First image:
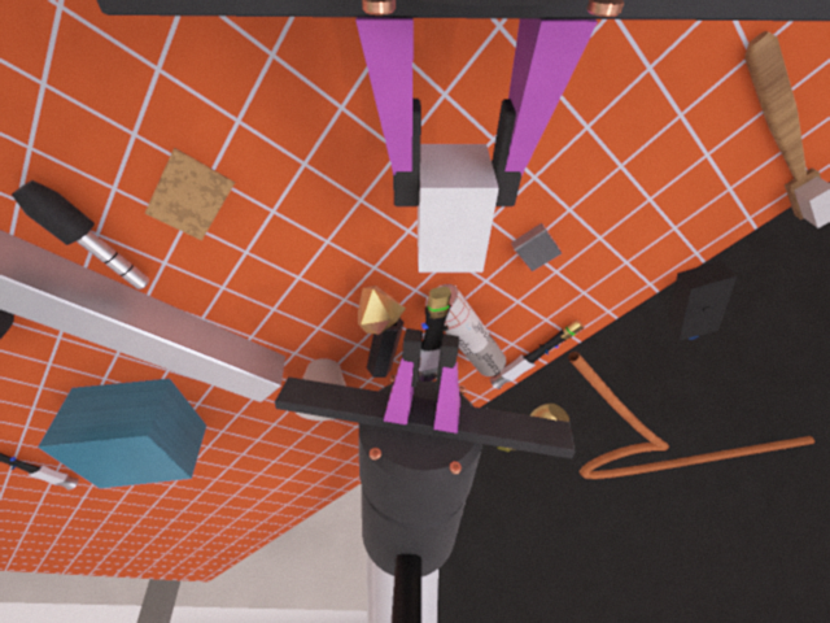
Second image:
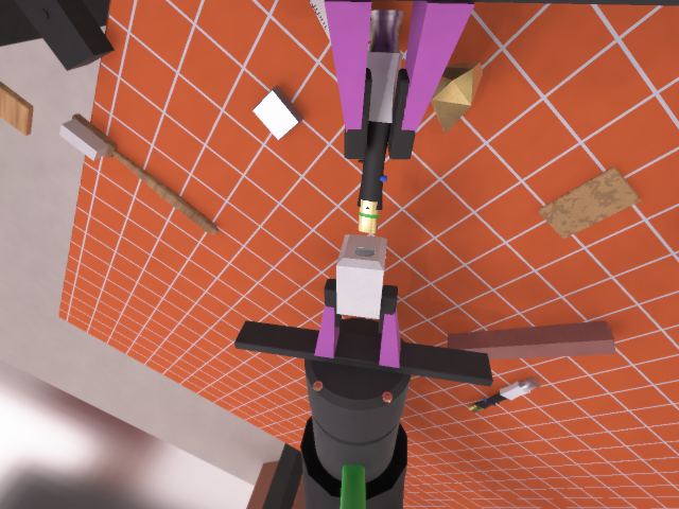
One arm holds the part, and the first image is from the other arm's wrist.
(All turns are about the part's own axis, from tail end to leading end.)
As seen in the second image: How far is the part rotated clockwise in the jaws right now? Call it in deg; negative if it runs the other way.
22.6

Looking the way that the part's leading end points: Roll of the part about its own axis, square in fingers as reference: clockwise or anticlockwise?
clockwise

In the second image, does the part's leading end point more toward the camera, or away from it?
away

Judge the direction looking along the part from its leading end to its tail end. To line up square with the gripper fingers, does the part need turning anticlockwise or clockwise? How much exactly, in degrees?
clockwise, 22.6°

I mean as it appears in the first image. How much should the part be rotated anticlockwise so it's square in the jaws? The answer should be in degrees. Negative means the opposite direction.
-22.6
